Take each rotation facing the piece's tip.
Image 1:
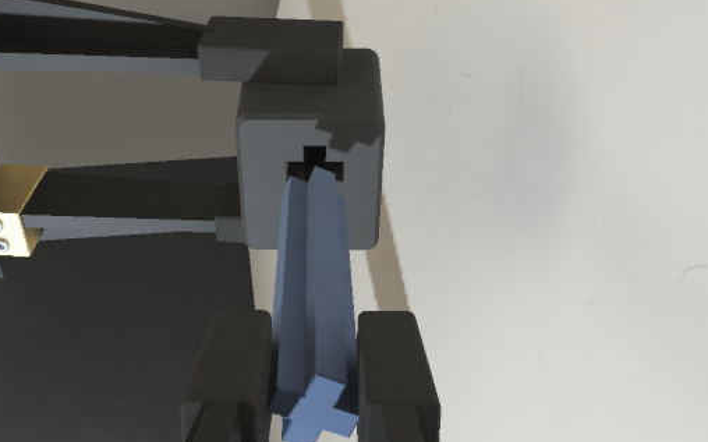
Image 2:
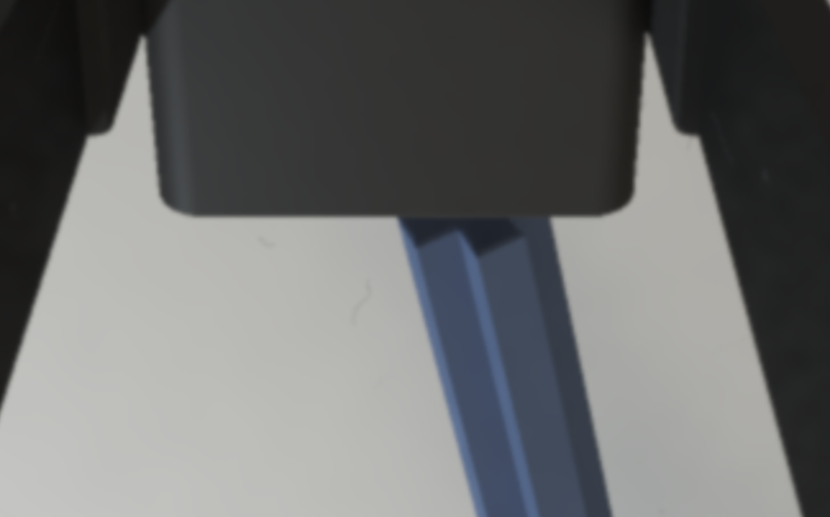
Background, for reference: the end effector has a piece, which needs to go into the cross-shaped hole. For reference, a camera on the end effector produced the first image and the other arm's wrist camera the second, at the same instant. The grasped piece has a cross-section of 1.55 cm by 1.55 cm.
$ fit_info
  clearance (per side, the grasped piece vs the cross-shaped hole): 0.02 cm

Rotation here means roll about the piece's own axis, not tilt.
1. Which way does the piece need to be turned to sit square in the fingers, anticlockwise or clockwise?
clockwise
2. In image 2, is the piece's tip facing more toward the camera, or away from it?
toward
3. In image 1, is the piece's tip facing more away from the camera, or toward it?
away
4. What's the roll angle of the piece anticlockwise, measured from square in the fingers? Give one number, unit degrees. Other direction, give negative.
22.5
